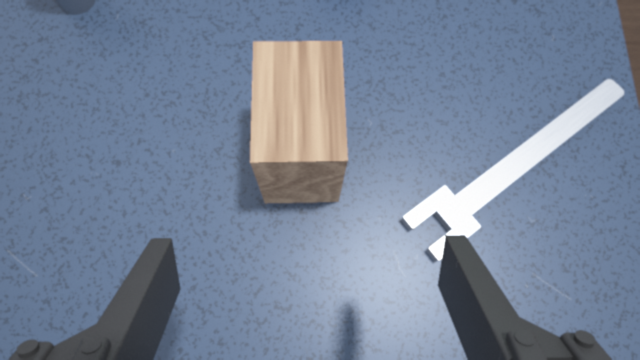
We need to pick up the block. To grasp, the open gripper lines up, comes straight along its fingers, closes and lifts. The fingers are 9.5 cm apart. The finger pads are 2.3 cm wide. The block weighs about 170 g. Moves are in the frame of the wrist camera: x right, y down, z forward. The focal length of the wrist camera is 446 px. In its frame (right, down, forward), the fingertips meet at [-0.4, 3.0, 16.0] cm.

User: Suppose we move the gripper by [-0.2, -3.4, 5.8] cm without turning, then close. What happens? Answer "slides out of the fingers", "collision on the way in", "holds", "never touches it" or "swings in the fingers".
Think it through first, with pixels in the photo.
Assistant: Open fingertips: [210, 172] and [405, 171]
Their height above the table: 8.5 cm
Way in: clear.
Between the pads: nothing. They close 1.1 cm short of it.
Answer: never touches it
